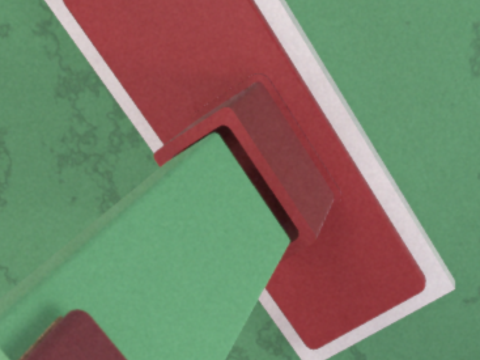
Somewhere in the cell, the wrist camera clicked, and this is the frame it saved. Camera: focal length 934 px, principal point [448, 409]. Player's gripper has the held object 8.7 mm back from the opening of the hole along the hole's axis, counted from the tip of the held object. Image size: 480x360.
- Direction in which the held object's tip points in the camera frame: [0.02, -0.47, 0.88]
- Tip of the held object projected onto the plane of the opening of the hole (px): [235, 195]
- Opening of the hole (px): [236, 198]
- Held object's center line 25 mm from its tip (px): [202, 234]

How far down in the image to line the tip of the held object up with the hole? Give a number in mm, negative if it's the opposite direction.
0.7
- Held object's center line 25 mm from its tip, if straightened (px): [203, 234]

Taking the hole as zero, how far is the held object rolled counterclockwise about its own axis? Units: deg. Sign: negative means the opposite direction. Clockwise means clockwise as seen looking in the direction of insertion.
0
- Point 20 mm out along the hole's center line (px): [218, 220]
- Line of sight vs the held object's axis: 21°
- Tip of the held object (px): [228, 204]
